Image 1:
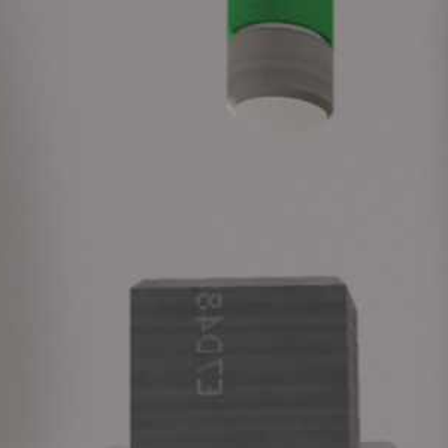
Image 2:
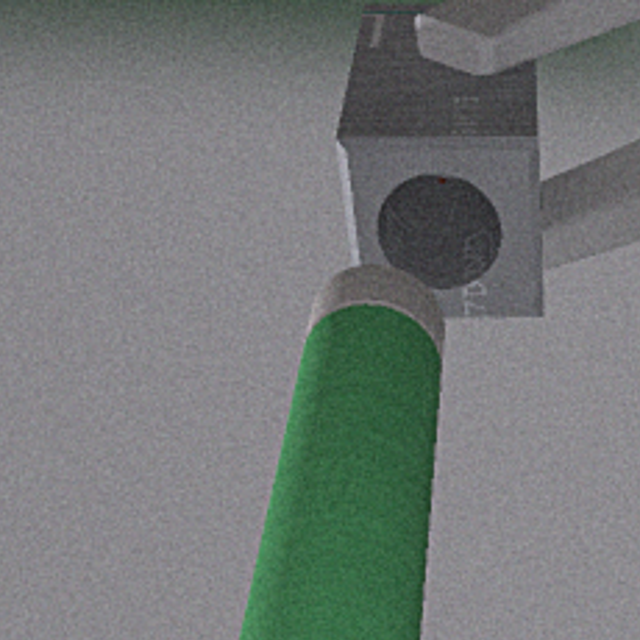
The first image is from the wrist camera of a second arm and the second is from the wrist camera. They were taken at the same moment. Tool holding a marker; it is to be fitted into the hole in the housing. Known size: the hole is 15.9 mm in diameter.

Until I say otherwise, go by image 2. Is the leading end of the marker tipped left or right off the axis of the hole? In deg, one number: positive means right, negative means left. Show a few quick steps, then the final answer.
Leading end at [379, 321]
50 mm back along its center line: [339, 590]
If it were straight, that would be at [342, 596]
The difference has a component of 3.9 px left
At about 11.45 px/mm, that's 3.9 / 11.45 = 0.3 mm
Its rear end leans asin(0.3 / 50) = 0° that way
Final answer: 0

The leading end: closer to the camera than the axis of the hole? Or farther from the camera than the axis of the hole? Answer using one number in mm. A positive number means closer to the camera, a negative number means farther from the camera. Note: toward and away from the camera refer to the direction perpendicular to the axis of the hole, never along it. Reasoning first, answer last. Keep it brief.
Image 2: leading end at [379, 321], hole at [439, 232]
Image 1: leading end at [281, 114], hole at [262, 292]
Let g be the gap along the axis, d the offset away from image 2's camera, and s the offset to the right in image 2
s ≈ -6.0 mm
In image 2 it looks 10.5 mm out along the axis: 0.44 g + 0.9 d + 0.03 s = 10.5
In image 1 it looks 25.4 mm out along the axis: 0.99 g - 0.05 d + 0.14 s = 25.4
Solving: g = 26.5 mm, d = -1.1 mm
Final answer: 1.1

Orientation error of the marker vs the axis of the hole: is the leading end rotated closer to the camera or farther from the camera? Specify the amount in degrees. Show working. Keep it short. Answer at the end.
Leading end at [379, 321]
50 mm back along its center line: [339, 590]
If it were straight, that would be at [342, 596]
The difference has a component of 5.6 px closer to the camera
At about 8.67 px/mm, that's 5.6 / 8.67 = 0.6 mm
Its rear end leans asin(0.6 / 50) = 1° that way, so its leading end points farther from the camera
Final answer: 1 degree farther
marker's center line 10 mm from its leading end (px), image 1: [281, 47]
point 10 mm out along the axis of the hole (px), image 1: [261, 218]
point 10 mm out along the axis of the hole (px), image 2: [436, 269]
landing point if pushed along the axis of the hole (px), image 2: [392, 218]
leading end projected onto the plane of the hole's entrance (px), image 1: [283, 298]
